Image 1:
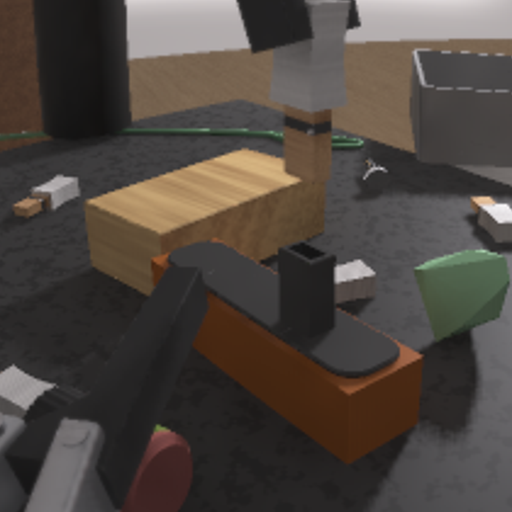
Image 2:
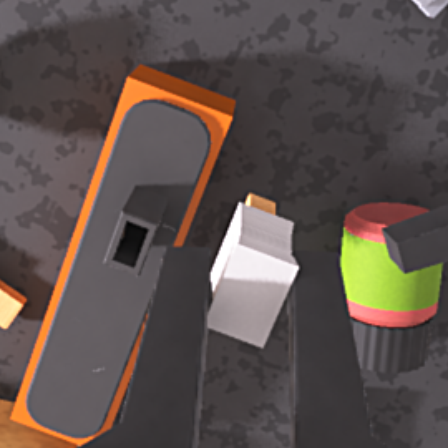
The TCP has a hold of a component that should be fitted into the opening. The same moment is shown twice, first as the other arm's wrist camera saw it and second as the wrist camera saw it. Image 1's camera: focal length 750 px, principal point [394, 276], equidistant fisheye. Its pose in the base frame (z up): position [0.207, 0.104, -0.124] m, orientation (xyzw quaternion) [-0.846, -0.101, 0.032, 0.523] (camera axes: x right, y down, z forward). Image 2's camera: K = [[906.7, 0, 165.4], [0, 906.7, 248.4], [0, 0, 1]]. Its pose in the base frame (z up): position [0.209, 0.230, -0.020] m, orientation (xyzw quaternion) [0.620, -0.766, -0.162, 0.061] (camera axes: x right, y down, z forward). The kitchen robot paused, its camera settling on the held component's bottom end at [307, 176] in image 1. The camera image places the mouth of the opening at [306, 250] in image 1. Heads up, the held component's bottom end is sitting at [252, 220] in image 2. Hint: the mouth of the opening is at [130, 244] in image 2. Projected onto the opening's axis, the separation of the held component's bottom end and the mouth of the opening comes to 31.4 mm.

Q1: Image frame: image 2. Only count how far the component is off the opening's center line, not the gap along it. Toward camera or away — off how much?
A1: 22.3 mm toward the camera.
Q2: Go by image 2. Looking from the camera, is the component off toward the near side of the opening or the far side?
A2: Near side
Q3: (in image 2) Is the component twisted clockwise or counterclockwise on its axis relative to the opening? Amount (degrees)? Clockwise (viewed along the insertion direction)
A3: 0.0 degrees
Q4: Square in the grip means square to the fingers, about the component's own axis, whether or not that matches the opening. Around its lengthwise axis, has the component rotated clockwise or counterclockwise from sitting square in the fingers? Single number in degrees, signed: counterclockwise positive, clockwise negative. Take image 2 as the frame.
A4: -19.7
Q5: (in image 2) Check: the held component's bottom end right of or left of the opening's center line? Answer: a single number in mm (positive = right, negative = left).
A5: +21.8
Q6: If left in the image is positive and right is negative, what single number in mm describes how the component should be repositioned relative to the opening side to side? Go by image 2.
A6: +21.8 mm
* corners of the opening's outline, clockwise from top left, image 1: [286, 247], [302, 242], [326, 254], [310, 260]
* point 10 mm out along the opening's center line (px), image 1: [306, 215]
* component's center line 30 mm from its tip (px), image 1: [308, 30]
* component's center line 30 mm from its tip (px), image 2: [250, 280]
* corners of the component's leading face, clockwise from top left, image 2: [250, 193], [273, 202], [255, 246], [232, 238]
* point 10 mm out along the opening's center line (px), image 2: [123, 259]
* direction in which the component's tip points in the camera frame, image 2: [0.10, -0.33, 0.94]
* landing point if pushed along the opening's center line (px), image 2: [255, 176]
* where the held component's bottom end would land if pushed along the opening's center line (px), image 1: [306, 310]
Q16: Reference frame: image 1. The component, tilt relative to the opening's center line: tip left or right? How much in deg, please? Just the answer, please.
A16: right, 0.3 degrees
